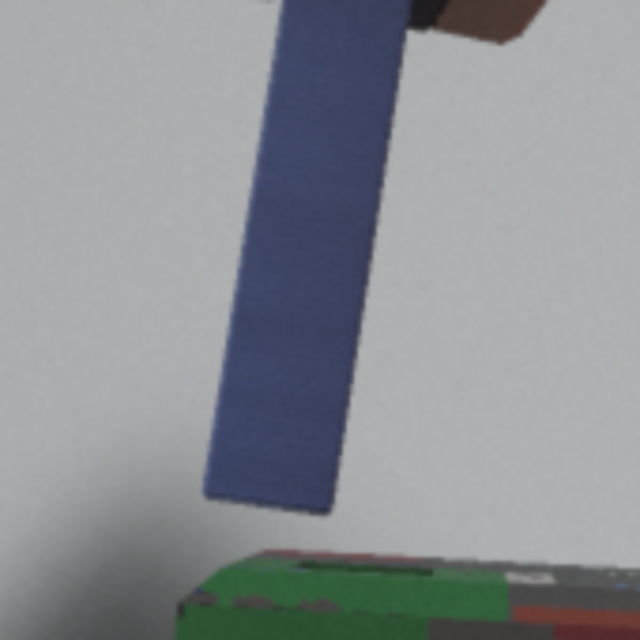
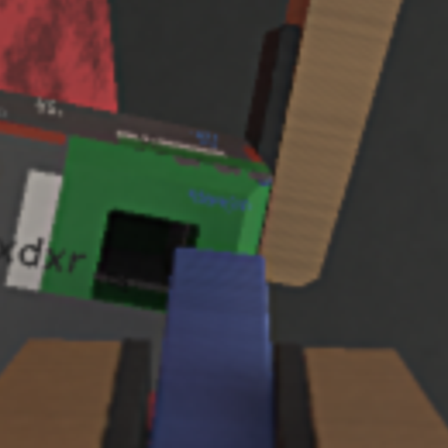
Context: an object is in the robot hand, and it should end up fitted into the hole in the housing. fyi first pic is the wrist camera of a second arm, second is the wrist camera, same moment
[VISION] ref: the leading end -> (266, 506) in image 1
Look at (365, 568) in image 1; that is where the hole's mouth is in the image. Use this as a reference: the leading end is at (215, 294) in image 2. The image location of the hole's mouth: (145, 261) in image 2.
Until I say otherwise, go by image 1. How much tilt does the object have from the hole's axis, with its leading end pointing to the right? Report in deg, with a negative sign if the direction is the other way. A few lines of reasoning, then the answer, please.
Leading end at (266, 506)
30 mm back along its center line: (336, 65)
If it were straight, that would be at (296, 52)
The difference has a component of 40.9 px to the right
At about 15.16 px/mm, that's 40.9 / 15.16 = 2.7 mm
Its rear end leans asin(2.7 / 30) = 5° that way, so its leading end points to the left
Final answer: -5

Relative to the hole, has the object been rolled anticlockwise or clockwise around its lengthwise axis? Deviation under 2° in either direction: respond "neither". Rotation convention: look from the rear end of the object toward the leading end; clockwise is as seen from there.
Anticlockwise

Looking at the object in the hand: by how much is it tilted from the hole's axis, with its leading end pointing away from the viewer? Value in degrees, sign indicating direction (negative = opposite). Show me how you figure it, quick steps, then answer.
If it were straight, the object would be seen about 88° from end-on
It's seen about 92° from end-on
Its rear end leans 92 - 88 = 4° away from the viewer, so its leading end points toward the viewer
Final answer: -4

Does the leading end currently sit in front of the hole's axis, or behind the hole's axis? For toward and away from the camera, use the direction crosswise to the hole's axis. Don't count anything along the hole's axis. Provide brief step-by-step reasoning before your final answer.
Leading end at (266, 506), hole at (365, 568)
Gap along the axis ≈ 3.6 mm
Pushed straight in, it lands at (263, 561)
Its miss has a component of 1.4 px away from the viewer
Scale that way ≈ 0.84 px/mm
Offset = 1.4 / 0.84 = 1.7 mm
Final answer: Behind
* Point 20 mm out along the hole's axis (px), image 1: (384, 262)
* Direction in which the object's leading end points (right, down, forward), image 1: [-0.14, 0.98, -0.13]
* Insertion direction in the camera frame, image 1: [-0.06, 1.00, -0.04]
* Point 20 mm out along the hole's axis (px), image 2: (156, 310)
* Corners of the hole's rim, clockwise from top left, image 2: (109, 208), (200, 225), (180, 314), (89, 298)
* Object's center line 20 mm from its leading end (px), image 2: (212, 362)
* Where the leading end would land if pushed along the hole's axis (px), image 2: (212, 286)

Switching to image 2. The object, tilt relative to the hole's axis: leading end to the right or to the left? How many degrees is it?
6° right

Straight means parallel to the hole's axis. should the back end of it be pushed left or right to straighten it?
right

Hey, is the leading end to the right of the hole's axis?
Yes

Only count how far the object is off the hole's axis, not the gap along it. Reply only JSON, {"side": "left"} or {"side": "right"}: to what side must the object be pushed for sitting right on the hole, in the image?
{"side": "left"}
